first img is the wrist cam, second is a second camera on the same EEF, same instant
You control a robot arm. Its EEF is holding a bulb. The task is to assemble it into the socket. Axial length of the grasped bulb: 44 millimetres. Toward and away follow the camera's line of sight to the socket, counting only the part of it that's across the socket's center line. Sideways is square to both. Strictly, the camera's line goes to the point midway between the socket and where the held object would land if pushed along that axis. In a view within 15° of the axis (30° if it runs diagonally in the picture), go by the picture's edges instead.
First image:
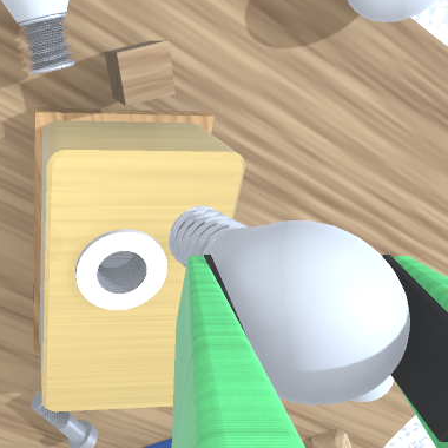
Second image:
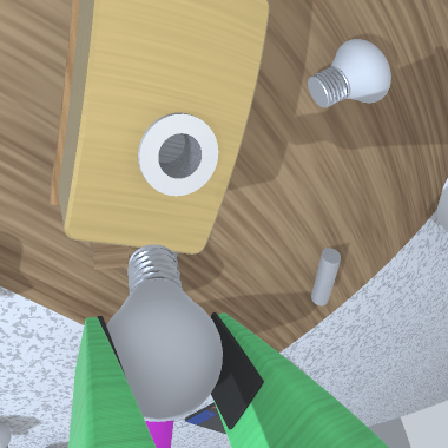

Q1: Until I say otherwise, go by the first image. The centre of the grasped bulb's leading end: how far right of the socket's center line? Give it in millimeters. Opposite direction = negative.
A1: +20.3
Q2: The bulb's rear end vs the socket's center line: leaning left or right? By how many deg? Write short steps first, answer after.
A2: Leading end at (195, 234)
30 mm back along its center line: (295, 306)
If it were straight, that would be at (263, 326)
The difference has a component of 38.7 px right
At about 6.65 px/mm, that's 38.7 / 6.65 = 5.8 mm
Its rear end leans asin(5.8 / 30) = 11° that way, so its leading end points left
Final answer: 11° right
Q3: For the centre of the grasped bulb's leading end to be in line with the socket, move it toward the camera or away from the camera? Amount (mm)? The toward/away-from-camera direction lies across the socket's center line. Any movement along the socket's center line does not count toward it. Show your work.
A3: The first image: leading end at (195, 234), socket at (122, 272)
The second image: leading end at (152, 263), socket at (180, 156)
Let g be the gap along the axis, d the offset away from the first image's camera, and s the offset to the right in the first image
s ≈ 20.3 mm
In the first image it looks -2.5 mm out along the axis: 0.58 g + 0.81 d - 0.11 s = -2.5
In the second image it looks 13.7 mm out along the axis: 0.48 g - 0.74 d - 0.46 s = 13.7
Solving: g = 22.6 mm, d = -16.5 mm
Final answer: 16.5 mm away
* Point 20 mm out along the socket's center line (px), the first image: (138, 318)
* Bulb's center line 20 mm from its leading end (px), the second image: (157, 319)
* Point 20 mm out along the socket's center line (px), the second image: (208, 183)
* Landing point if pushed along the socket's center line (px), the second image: (133, 222)
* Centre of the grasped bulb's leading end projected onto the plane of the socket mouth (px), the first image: (166, 194)
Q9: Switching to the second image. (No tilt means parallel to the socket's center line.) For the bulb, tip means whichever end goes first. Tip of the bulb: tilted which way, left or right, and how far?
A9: 11° to the right
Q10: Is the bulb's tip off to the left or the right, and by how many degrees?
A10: The right, 11°
